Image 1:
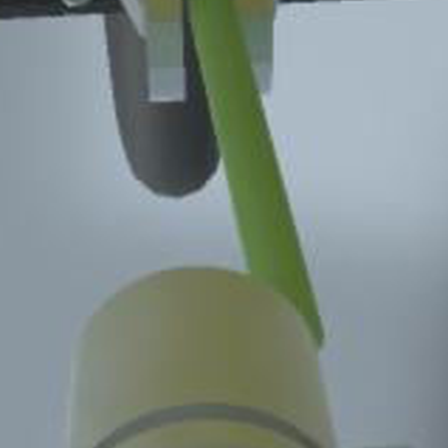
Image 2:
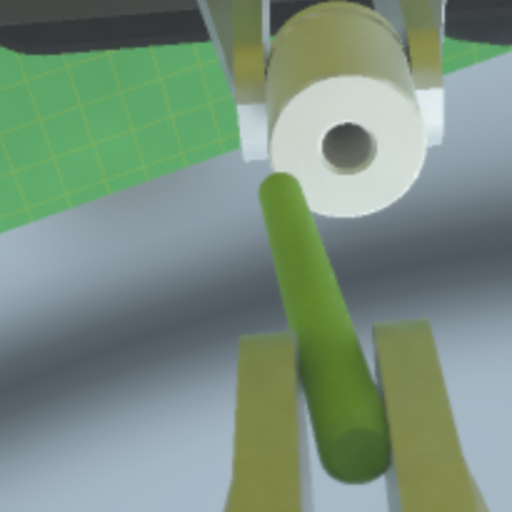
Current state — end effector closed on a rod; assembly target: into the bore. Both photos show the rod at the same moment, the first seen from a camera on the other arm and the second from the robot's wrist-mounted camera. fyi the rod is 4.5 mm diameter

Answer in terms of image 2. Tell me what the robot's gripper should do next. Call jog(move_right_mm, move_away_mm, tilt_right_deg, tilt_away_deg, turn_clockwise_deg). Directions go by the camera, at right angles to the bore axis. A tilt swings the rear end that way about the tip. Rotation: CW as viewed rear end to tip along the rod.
jog(7.5, -1.4, -4, 13, 0)
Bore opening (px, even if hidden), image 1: (195, 376)
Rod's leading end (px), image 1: (295, 346)
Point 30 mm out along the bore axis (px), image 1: (183, 204)
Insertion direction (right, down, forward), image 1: [0.00, 0.56, -0.83]
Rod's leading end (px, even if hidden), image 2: (279, 192)
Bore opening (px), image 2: (347, 148)
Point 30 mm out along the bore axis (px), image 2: (368, 294)
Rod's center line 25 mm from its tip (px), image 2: (300, 260)
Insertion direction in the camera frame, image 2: [-0.02, -0.55, 0.83]
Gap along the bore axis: 6.0 mm
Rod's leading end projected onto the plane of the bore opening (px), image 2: (278, 166)
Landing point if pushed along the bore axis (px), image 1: (303, 387)

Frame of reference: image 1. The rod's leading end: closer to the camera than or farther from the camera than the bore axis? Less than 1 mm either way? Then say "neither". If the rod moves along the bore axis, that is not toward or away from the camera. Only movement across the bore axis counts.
Farther

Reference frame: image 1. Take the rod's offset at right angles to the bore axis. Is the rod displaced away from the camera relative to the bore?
Yes
